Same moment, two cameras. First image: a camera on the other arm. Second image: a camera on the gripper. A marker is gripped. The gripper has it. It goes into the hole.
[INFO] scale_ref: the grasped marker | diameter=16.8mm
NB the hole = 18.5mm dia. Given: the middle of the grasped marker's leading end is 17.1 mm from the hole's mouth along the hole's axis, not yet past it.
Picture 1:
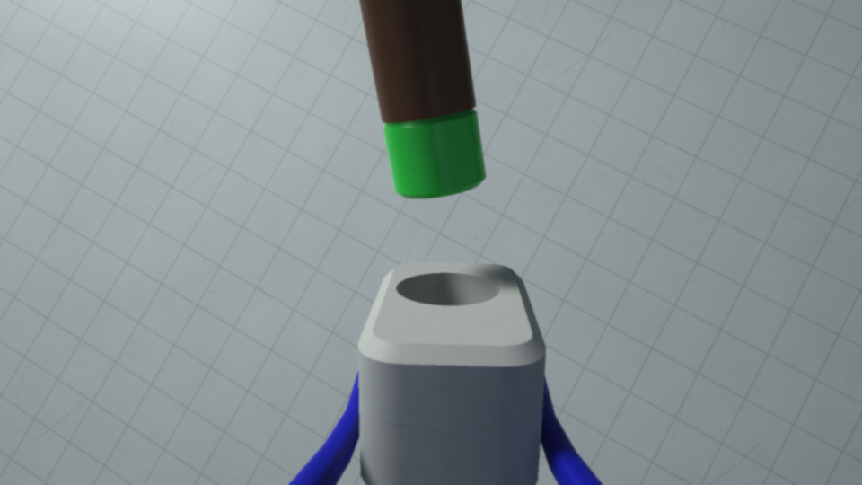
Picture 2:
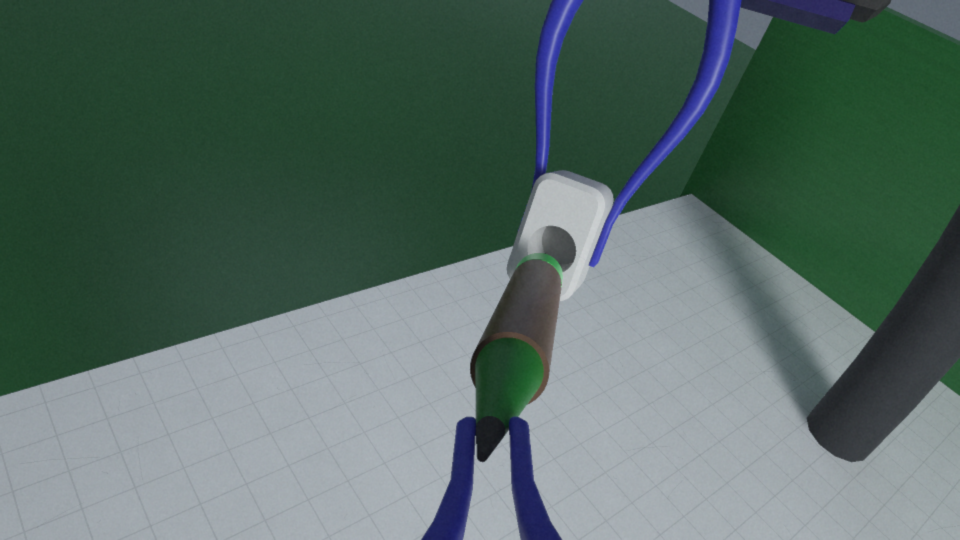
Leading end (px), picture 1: x=441, y=187
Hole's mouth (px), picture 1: x=447, y=287
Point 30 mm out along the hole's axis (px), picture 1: x=451, y=117
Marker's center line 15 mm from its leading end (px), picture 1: x=427, y=104
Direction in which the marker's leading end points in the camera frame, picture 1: [0.16, 0.94, 0.29]
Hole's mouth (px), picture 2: x=551, y=250
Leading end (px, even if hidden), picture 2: x=538, y=276
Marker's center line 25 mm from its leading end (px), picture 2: x=533, y=292
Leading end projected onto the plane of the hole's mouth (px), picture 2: x=550, y=266
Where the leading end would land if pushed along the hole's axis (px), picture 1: x=439, y=277
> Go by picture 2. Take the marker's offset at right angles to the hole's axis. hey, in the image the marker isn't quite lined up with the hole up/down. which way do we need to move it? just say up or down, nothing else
up
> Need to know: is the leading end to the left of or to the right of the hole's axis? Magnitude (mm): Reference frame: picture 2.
0.4 mm left
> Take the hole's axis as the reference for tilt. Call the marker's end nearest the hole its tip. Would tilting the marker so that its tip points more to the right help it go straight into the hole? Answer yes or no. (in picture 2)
yes
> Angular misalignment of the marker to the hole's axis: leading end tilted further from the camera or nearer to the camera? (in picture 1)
Further
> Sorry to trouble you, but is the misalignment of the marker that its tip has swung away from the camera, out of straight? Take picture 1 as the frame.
Yes
